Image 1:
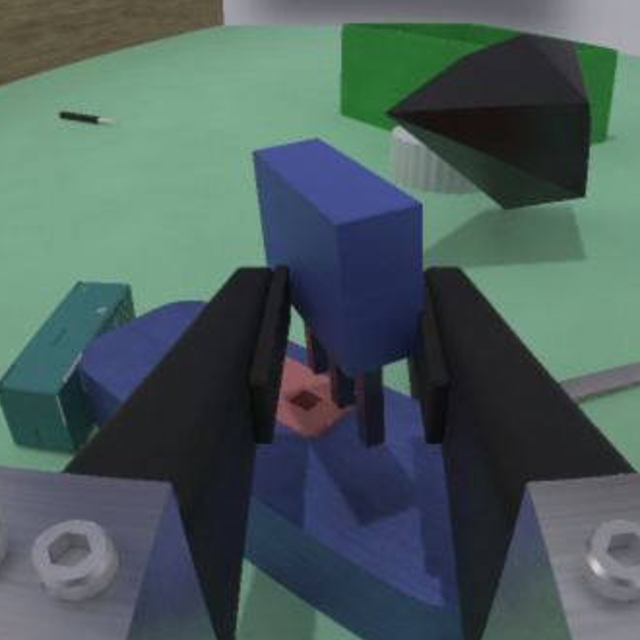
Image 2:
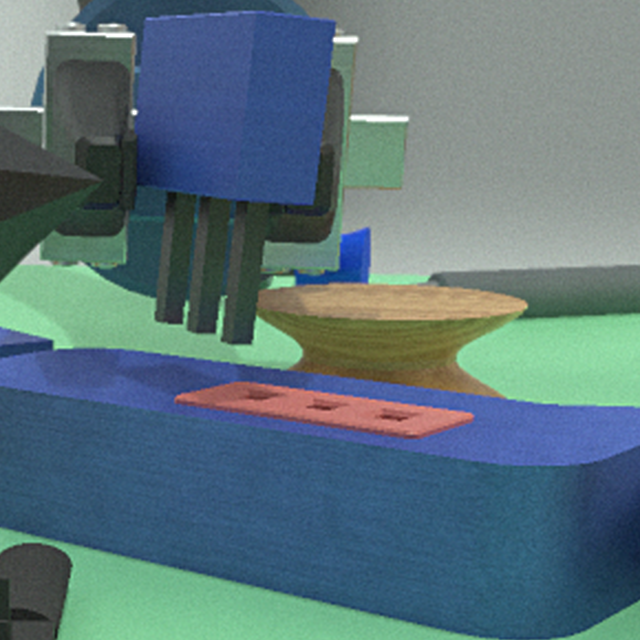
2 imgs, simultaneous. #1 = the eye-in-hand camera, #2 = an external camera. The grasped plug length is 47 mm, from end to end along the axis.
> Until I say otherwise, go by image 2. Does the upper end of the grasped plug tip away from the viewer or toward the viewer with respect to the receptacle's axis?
away

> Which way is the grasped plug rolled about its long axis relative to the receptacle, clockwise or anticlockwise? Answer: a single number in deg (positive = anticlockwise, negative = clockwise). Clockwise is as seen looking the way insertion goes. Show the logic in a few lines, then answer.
Across its leading end, its midline runs from (191, 332) to (211, 333)
Matched to the receptacle, that would run from (194, 333) to (207, 332)
So it's rolled about 27° clockwise
=> -27

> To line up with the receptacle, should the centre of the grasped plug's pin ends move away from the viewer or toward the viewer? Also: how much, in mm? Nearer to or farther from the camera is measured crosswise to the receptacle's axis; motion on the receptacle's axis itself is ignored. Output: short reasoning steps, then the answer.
Image 2: leading end at (201, 332), receptacle at (320, 404)
Image 1: leading end at (343, 401), receptacle at (266, 376)
Let g be the gap along the axis, d the offset away from image 2's camera, and s the offset to the right in image 2
s ≈ -18.7 mm
In image 2 it looks 10.8 mm out along the axis: 0.98 g + 0.18 d + 0.01 s = 10.8
In image 1 it looks -5.9 mm out along the axis: 0.8 g - 0.58 d + 0.12 s = -5.9
Solving: g = 8.0 mm, d = 17.4 mm
=> 17.4 mm toward

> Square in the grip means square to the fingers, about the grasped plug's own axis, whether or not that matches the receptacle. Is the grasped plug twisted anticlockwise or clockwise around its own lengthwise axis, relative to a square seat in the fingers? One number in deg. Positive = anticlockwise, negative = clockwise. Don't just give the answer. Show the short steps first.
Across its leading end, its midline runs from (191, 332) to (211, 333)
Square in the fingers, that would run from (189, 331) to (212, 333)
So it's rolled about 25° anticlockwise
=> +25

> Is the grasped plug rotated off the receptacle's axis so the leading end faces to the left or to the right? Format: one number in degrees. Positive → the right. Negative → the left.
-5

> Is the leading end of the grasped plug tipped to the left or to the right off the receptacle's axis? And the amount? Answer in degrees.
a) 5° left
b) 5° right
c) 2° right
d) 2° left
a

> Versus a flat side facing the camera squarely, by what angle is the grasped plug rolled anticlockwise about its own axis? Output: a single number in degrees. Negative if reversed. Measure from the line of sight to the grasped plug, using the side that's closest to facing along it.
+28

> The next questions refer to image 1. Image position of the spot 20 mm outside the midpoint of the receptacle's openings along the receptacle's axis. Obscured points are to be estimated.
(262, 299)

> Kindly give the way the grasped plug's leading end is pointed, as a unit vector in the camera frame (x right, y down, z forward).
[0.06, 0.87, 0.49]

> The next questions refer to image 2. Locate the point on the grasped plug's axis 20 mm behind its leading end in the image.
(215, 203)

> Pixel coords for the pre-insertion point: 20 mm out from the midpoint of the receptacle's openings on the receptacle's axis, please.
(327, 268)

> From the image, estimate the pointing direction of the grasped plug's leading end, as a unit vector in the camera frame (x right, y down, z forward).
[-0.08, 0.95, 0.29]

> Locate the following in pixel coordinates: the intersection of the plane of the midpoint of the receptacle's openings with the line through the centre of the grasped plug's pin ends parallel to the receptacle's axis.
(199, 382)

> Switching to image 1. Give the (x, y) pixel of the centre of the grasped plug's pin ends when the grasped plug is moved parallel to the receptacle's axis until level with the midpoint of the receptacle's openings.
(342, 431)
